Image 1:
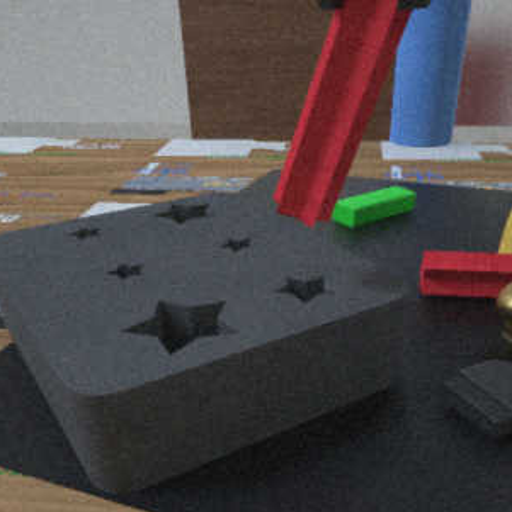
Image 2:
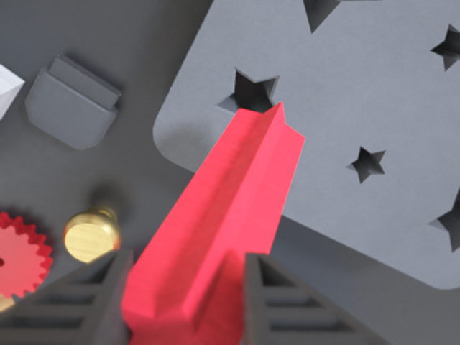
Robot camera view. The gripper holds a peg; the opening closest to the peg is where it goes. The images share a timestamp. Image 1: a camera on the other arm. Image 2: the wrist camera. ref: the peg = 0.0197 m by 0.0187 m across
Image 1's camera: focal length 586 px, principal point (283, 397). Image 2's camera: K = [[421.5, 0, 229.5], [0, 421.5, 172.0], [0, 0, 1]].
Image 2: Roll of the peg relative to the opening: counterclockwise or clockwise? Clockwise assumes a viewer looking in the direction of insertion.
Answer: Counterclockwise

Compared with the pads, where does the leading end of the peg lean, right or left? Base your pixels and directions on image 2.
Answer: Right

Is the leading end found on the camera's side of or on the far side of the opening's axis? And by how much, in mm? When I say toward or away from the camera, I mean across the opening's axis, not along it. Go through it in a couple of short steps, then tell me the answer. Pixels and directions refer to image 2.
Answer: Image 2: leading end at (268, 131), opening at (250, 101)
Image 1: leading end at (299, 213), opening at (305, 286)
Let g be the gap along the axis, d the offset away from image 2's camera, and s the offset to the right in image 2
s ≈ 3.0 mm
In image 2 it looks 9.1 mm out along the axis: 0.28 g + 0.96 d - 0.04 s = 9.1
In image 1 it looks 23.2 mm out along the axis: 0.91 g + 0.41 d + 0.08 s = 23.2
Solving: g = 24.1 mm, d = 2.6 mm
=> Far side, 2.6 mm

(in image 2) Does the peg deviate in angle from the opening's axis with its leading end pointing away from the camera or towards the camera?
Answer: Towards

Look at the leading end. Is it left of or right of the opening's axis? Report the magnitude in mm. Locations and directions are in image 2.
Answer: Right, 3.0 mm

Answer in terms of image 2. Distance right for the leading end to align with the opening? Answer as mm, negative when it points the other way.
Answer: -3.0

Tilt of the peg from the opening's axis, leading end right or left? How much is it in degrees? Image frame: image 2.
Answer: Right, 19°

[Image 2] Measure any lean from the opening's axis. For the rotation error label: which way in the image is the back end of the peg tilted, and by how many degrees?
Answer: Left, 19°
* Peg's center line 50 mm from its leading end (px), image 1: (360, 42)
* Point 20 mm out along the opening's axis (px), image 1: (306, 229)
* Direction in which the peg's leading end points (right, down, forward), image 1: [-0.32, 0.75, 0.57]
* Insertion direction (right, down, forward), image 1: [0.01, 0.81, 0.58]
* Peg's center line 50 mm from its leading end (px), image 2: (209, 254)
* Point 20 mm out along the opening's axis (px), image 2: (254, 121)
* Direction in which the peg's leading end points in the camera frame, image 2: [0.29, -0.53, 0.80]
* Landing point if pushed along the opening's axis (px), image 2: (261, 106)
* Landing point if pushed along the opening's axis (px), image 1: (298, 283)

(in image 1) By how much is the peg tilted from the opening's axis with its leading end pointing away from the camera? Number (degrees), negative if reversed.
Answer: 1

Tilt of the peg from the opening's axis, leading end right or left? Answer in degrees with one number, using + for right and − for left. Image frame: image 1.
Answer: -20

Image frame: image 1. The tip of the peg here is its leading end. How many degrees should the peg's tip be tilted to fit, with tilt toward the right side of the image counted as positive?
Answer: 20°
